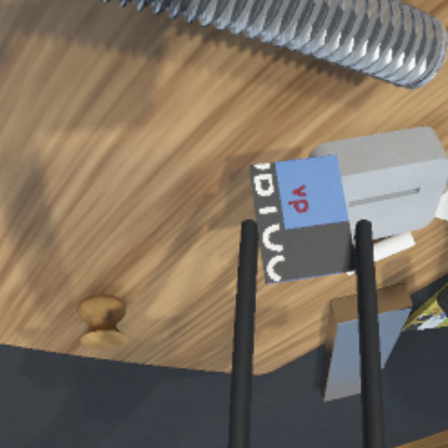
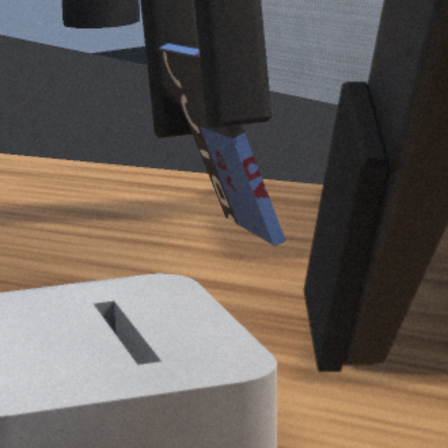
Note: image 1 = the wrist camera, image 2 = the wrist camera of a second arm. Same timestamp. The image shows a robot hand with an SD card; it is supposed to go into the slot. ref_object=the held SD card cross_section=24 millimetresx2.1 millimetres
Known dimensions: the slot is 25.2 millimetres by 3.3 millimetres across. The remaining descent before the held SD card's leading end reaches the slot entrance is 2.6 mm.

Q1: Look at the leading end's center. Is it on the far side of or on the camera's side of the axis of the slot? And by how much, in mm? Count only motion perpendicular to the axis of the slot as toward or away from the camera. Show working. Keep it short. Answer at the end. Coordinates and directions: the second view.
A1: The second view: leading end at (254, 229), slot at (125, 330)
The first view: leading end at (292, 160), slot at (384, 197)
Let g be the gap along the axis, d the offset away from the second view's camera, and s the offset to the right in the second view
s ≈ 19.8 mm
In the second view it looks 15.9 mm out along the axis: 0.93 g + 0.36 d - 0.02 s = 15.9
In the first view it looks -19.2 mm across the axis (right is positive): -0.8 d + 0.6 s = -19.2
Solving: g = 2.5 mm, d = 38.8 mm
=> 38.8 mm to the far side
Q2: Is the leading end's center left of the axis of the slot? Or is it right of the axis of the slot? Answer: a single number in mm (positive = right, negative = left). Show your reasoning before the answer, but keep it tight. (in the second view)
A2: Leading end at (254, 229), slot at (125, 330)
Gap along the axis ≈ 2.6 mm
Pushed straight in, it lands at (254, 244)
Its miss has a component of 130.2 px right
Scale that way ≈ 6.57 px/mm
Offset = 130.2 / 6.57 = 19.8 mm
=> 19.8
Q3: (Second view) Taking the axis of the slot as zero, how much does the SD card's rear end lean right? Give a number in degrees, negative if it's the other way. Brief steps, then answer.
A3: Leading end at (254, 229)
30 mm back along its center line: (188, 61)
If it were straight, that would be at (253, 46)
The difference has a component of 65.4 px left
At about 6.38 px/mm, that's 65.4 / 6.38 = 10.3 mm
Its rear end leans asin(10.3 / 30) = 20° that way, so its leading end points right
=> -20
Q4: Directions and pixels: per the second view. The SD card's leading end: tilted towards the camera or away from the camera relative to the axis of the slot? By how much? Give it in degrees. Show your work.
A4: If it were straight, the SD card would be seen about 74° from end-on
It's seen about 72° from end-on
Its rear end leans 74 - 72 = 2° towards the camera, so its leading end points away from the camera
=> 2° away
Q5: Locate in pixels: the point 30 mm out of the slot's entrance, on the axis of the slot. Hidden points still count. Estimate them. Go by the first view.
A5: (415, 275)
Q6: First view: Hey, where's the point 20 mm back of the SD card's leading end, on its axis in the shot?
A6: (304, 232)
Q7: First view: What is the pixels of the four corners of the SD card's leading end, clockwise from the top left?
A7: (248, 165), (336, 154), (335, 156), (249, 168)
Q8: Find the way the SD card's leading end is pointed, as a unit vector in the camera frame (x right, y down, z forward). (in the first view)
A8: [-0.16, -0.97, 0.19]
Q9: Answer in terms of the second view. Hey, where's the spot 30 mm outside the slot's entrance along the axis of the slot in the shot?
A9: (115, 115)
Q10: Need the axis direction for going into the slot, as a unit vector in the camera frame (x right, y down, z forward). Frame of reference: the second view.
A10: [0.05, 0.93, 0.35]
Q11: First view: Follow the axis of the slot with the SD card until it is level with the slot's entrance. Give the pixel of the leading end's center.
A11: (290, 153)
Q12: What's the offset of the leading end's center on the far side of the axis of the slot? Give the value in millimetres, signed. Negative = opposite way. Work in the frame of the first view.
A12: -37.6
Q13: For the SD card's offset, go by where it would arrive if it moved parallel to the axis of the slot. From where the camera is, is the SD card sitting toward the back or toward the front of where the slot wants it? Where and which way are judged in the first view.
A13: front
